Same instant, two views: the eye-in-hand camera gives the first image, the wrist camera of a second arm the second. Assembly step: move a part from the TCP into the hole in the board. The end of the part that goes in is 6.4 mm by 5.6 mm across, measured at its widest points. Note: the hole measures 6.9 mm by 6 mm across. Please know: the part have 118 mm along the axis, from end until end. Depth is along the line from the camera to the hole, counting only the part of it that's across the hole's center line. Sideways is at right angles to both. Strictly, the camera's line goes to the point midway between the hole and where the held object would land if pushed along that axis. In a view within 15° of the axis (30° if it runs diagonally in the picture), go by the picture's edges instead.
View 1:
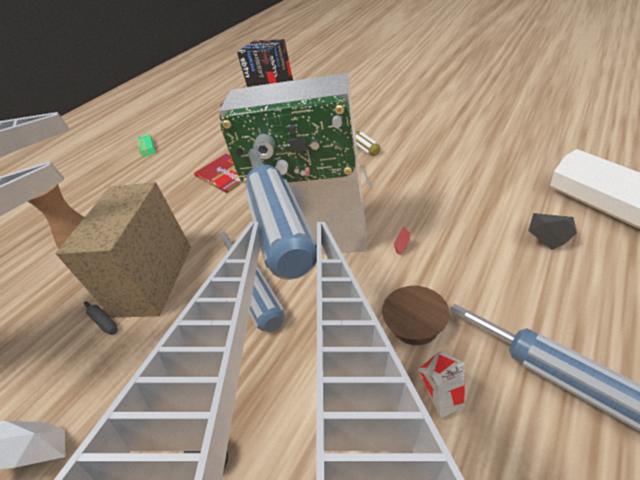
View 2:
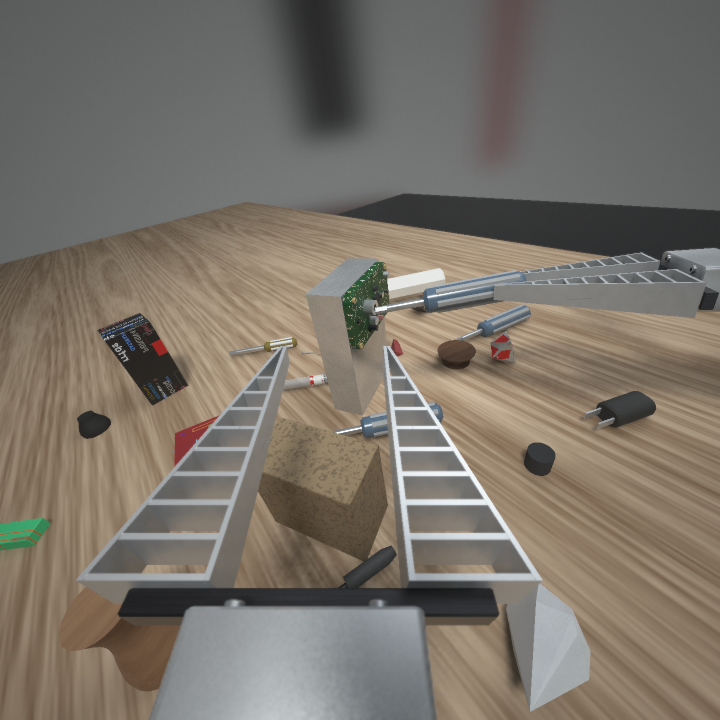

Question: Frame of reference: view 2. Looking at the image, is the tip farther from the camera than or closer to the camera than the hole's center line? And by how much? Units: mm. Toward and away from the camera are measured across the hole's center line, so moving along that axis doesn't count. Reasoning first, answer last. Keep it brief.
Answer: View 2: tip at (375, 310), hole at (375, 307)
View 1: tip at (253, 152), hole at (262, 150)
Let g be the gap along the axis, d the offset away from view 2's camera, and s the offset downward in view 2
s ≈ 2.6 mm
In view 2 it looks 0.4 mm out along the axis: 0.93 g + 0.37 d = 0.4
In view 1 it looks -5.1 mm across the axis (right is positive): 1.0 d + 0.02 s = -5.1
Solving: g = 2.5 mm, d = -5.2 mm
Answer: 5.2 mm closer

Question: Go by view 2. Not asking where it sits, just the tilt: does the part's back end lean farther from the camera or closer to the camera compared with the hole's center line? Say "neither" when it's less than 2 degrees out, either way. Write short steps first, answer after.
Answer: If it were straight, the part would be seen about 68° from end-on
It's seen about 84° from end-on
Its back end leans 84 - 68 = 16° farther from the camera, so its tip points closer to the camera
Answer: Farther

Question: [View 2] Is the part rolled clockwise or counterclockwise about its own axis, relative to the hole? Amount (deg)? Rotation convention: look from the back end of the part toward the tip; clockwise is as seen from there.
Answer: 10 degrees clockwise

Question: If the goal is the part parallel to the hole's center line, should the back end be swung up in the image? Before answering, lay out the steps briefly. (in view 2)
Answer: Tip at (375, 310)
50 mm back along its center line: (435, 299)
If it were straight, that would be at (434, 315)
The difference has a component of 16.6 px up in the image
At about 1.27 px/mm, that's 16.6 / 1.27 = 13.1 mm
Its back end leans asin(13.1 / 50) = 15° that way, so its tip points down in the image
Answer: No
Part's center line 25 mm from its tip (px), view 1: (259, 168)
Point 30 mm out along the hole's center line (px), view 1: (253, 177)
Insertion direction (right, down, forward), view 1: [0.07, -0.68, 0.73]
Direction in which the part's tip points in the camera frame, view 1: [-0.27, -0.54, 0.80]
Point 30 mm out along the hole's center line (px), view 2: (408, 310)
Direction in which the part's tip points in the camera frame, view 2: [-0.97, 0.15, 0.18]
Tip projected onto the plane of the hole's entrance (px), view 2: (372, 310)
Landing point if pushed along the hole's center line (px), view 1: (254, 150)

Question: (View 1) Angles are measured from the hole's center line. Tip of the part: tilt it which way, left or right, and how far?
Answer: 15° to the right
